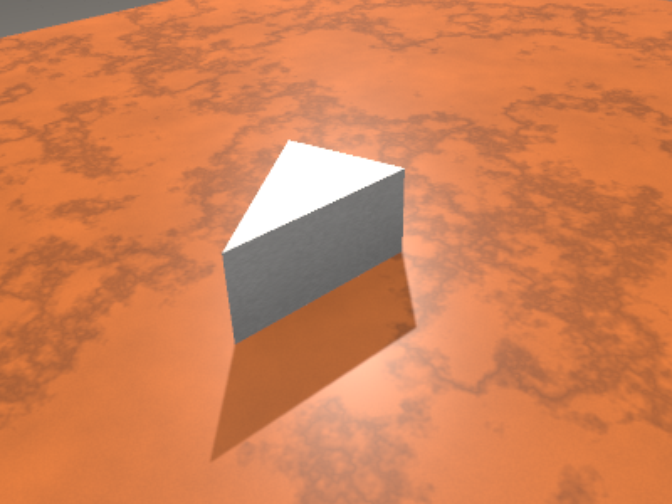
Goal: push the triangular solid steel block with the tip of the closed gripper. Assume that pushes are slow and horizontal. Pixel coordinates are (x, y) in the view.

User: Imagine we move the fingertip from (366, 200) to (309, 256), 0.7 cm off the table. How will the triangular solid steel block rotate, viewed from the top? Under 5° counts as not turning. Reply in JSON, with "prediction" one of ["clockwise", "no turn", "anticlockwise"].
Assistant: {"prediction": "no turn"}
